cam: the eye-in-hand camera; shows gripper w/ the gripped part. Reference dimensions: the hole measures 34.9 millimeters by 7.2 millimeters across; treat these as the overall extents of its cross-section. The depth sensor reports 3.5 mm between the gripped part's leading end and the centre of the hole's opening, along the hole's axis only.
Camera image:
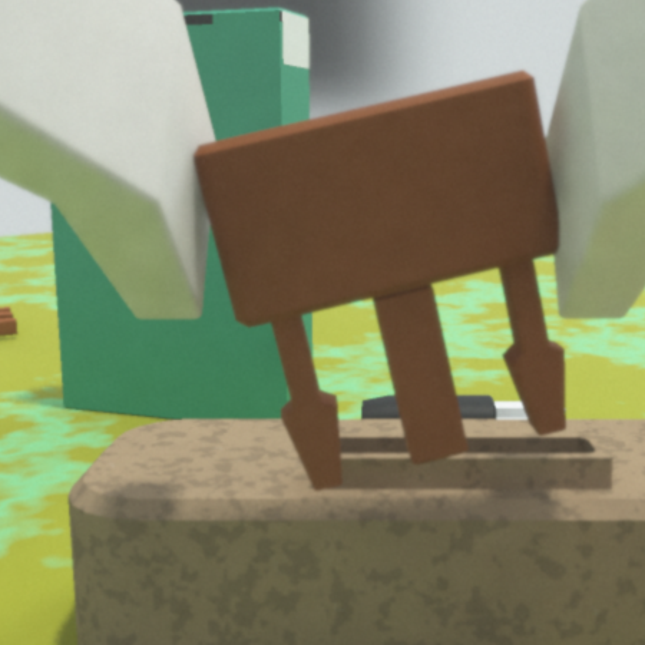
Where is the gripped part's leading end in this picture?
(437,452)
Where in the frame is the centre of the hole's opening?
(460,445)
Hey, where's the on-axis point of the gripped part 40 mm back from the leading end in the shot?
(361,112)
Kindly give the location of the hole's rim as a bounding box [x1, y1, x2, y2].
[327, 437, 598, 453]
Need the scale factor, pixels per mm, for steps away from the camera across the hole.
2.3
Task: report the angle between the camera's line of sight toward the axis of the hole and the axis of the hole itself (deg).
72°
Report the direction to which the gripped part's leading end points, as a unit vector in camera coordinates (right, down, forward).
[0.22, 0.95, 0.23]
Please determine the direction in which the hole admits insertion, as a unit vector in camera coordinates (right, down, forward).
[0.00, 0.98, 0.19]
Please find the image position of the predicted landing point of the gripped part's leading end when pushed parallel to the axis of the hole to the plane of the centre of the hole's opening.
(437,481)
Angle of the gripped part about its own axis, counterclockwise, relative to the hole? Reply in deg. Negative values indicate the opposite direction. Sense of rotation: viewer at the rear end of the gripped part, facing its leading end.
5
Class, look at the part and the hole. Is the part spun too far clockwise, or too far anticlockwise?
anticlockwise
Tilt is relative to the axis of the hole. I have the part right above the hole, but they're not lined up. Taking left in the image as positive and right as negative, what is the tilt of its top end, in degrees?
13°
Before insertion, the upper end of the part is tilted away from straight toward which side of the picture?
Left
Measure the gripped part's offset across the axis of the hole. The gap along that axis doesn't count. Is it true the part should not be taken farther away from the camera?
No
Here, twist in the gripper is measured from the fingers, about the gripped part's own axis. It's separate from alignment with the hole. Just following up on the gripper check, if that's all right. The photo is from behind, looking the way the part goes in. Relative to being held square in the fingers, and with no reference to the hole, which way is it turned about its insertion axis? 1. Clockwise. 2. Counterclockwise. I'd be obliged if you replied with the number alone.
2
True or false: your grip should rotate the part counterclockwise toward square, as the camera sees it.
False
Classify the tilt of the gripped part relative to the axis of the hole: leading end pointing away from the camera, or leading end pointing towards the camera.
away
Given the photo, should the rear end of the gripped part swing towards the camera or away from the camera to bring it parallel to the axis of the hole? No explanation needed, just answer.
away
